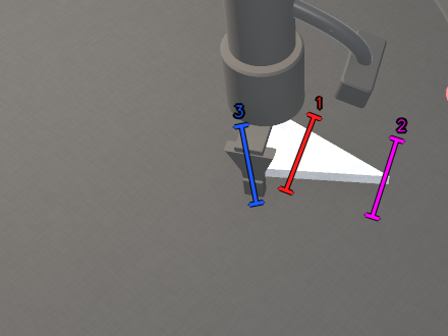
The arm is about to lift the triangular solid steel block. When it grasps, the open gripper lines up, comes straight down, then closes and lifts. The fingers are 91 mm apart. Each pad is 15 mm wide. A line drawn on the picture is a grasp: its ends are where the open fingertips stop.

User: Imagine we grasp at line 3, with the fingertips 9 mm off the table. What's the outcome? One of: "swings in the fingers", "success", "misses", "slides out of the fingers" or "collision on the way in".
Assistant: slides out of the fingers
